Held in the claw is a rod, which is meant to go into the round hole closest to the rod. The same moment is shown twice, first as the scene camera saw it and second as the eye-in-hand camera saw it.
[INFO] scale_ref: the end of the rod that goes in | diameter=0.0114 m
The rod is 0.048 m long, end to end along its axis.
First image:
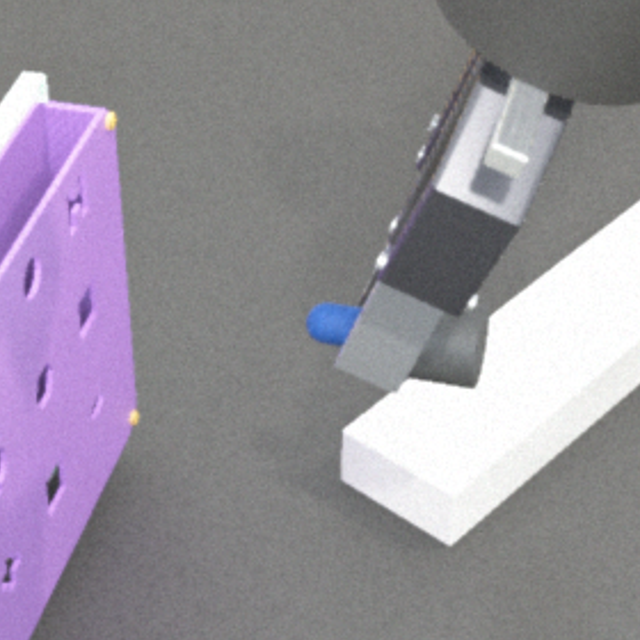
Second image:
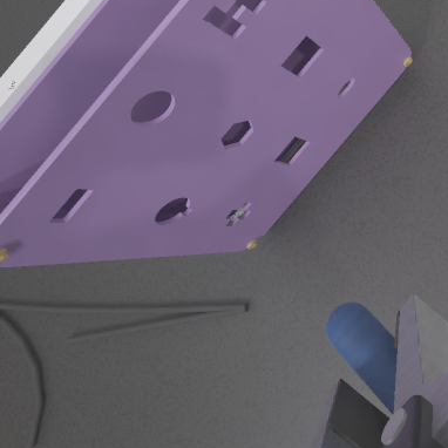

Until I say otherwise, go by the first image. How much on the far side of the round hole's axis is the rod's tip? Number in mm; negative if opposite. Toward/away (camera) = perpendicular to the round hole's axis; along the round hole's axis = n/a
0
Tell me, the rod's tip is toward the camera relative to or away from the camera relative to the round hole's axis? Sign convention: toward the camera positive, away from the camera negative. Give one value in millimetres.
0
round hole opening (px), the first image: (32, 277)
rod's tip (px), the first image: (307, 320)
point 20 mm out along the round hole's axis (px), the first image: (98, 288)
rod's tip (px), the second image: (334, 309)
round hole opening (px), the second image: (153, 108)
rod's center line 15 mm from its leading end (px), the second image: (377, 357)
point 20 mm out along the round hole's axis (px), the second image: (192, 151)
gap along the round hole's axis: 81 mm
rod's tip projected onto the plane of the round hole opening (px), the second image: (152, 107)
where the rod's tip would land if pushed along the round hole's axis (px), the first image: (32, 275)
